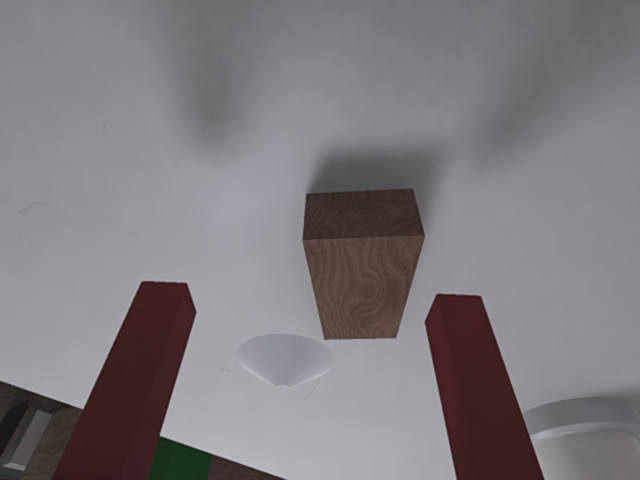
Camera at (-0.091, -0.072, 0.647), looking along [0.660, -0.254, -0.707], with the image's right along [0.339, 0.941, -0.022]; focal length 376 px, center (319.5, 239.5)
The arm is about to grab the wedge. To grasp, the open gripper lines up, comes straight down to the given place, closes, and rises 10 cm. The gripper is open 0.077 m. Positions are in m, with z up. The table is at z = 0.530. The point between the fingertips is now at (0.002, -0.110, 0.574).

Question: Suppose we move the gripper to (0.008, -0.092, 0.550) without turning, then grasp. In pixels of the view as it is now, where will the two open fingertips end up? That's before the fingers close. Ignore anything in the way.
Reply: (260, 242) and (468, 252)

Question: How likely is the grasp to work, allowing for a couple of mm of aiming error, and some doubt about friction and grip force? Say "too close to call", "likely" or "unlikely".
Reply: likely

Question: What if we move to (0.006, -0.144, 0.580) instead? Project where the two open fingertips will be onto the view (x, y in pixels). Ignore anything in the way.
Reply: (109, 335) and (334, 344)

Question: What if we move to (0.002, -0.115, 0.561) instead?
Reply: (188, 267) and (406, 277)

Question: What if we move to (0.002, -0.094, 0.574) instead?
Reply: (237, 285) and (481, 296)

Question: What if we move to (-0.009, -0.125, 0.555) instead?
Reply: (152, 240) and (371, 249)
